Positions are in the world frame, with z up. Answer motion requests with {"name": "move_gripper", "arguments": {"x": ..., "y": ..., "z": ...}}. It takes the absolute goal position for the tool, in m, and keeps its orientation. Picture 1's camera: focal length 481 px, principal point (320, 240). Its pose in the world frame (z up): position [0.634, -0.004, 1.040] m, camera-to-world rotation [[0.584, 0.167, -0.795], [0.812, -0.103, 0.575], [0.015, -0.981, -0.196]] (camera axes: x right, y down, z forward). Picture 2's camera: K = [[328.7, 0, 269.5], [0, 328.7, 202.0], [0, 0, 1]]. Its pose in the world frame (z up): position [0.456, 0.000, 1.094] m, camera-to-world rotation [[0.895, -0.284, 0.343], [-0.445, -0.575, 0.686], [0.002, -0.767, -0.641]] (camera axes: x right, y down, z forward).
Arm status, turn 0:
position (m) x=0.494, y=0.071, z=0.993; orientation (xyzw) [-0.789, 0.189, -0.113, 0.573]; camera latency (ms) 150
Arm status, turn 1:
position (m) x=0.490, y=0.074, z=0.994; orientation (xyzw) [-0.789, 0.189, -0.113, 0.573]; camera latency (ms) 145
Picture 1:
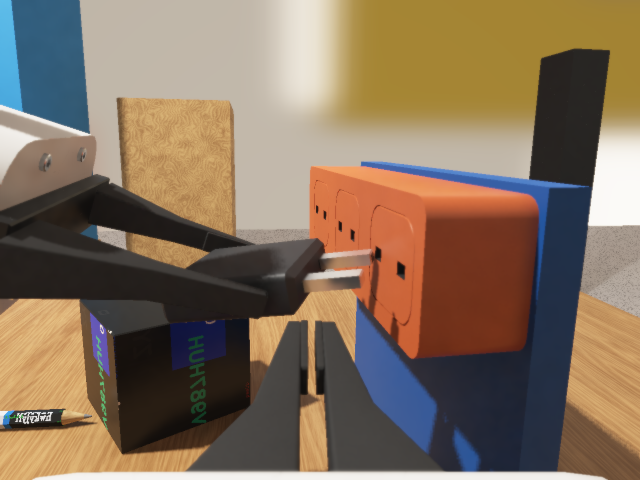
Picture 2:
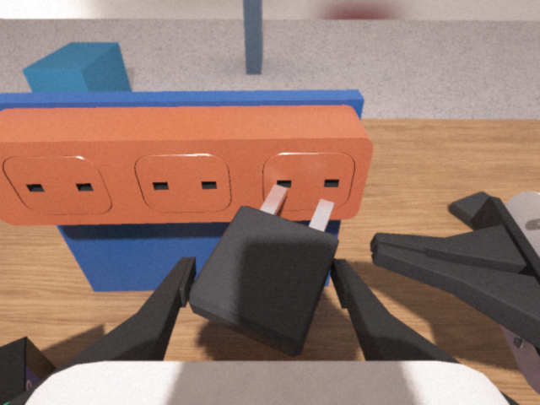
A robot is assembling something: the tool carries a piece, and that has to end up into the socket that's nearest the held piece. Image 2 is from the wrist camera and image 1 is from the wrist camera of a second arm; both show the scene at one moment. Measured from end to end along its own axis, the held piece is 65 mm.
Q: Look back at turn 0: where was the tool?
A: x=0.494, y=0.071, z=0.993
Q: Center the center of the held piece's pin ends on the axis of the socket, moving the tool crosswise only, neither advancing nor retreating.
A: {"name": "move_gripper", "arguments": {"x": 0.492, "y": 0.073, "z": 0.996}}
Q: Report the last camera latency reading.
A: 145 ms
